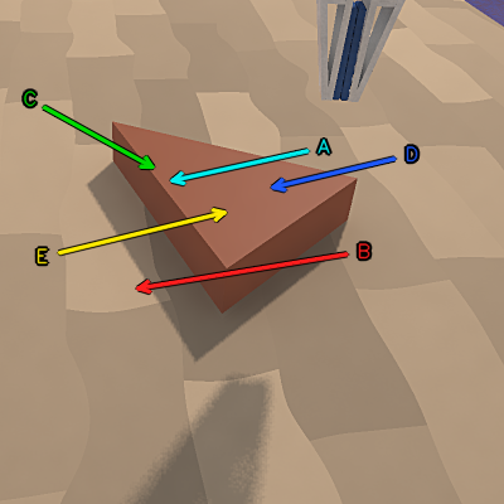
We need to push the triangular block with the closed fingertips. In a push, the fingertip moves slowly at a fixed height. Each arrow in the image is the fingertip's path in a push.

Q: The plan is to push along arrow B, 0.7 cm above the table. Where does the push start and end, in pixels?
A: From (346, 254) to (138, 288)

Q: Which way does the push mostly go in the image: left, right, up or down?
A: left

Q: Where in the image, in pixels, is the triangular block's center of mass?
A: (225, 203)

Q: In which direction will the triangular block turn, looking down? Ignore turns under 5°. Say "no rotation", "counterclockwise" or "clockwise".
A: clockwise
